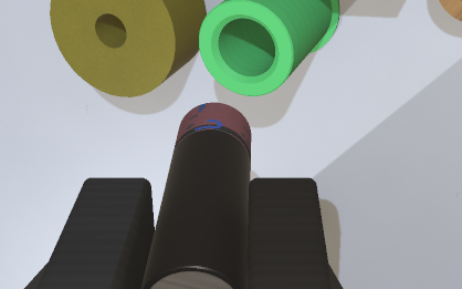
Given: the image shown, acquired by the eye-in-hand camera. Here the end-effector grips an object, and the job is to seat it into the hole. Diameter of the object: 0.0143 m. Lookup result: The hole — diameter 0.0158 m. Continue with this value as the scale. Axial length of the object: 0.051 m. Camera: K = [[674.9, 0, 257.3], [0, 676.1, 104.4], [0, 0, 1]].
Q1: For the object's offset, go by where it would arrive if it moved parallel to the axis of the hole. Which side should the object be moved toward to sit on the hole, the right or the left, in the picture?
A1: left
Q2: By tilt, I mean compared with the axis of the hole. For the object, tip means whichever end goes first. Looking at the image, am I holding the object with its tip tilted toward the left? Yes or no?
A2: Yes
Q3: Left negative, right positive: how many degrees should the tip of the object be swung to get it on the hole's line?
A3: 21°
